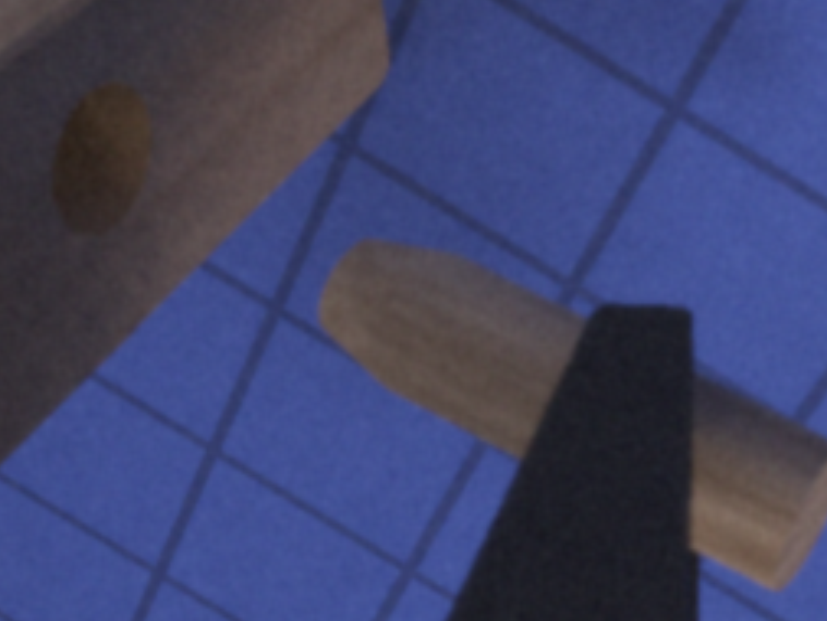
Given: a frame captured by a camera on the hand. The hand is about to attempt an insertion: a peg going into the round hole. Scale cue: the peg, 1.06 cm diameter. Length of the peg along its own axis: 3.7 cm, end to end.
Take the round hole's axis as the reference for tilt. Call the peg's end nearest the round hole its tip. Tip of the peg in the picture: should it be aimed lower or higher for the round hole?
lower

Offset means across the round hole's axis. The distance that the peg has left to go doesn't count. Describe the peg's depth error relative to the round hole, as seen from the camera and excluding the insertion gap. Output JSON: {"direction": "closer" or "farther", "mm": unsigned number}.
{"direction": "farther", "mm": 3.6}

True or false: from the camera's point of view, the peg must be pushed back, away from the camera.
False

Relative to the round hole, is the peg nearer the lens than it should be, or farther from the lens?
Farther

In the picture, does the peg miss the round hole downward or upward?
It misses downward in the picture.

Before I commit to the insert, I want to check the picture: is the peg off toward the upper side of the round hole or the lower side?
It's off toward the lower side in the picture.

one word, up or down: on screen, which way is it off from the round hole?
down
